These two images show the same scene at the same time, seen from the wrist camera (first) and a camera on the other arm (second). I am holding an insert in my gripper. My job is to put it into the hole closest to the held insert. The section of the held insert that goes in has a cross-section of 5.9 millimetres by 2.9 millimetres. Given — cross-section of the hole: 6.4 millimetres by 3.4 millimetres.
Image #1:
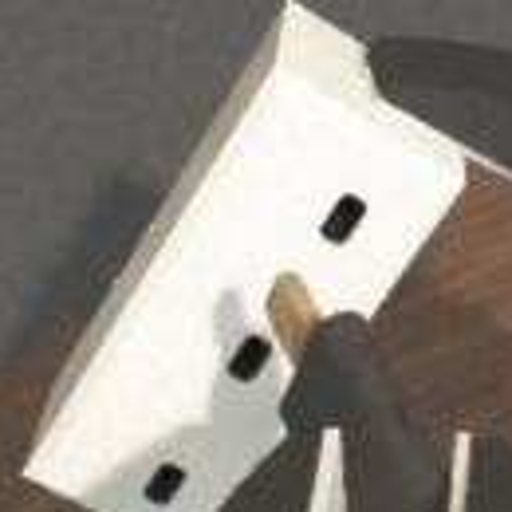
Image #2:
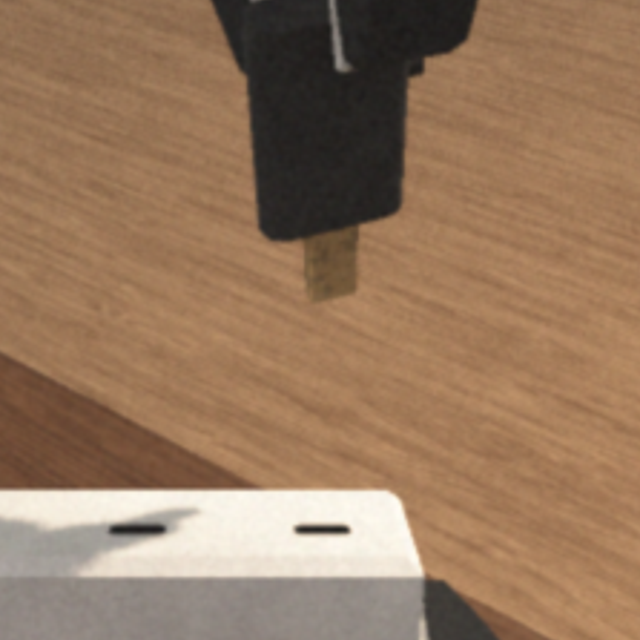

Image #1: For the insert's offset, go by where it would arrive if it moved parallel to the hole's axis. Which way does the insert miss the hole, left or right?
left
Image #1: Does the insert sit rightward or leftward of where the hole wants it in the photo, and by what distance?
Leftward, 6.0 mm
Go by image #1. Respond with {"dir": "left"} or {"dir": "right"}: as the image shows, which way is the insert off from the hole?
{"dir": "left"}
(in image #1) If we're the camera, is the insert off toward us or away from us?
toward us
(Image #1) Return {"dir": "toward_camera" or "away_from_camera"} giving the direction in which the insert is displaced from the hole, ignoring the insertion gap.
{"dir": "toward_camera"}
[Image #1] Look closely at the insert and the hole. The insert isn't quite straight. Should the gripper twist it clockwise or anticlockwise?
clockwise
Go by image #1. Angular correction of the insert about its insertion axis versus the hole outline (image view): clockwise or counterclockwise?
clockwise
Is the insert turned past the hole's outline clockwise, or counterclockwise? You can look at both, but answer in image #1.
counterclockwise
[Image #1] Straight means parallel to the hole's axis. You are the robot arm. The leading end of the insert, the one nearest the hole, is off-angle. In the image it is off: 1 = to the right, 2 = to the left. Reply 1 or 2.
2
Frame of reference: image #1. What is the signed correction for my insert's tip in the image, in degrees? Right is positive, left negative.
27°
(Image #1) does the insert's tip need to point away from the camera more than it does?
yes
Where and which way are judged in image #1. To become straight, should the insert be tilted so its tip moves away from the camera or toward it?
It should be tilted so its tip moves away from the camera.
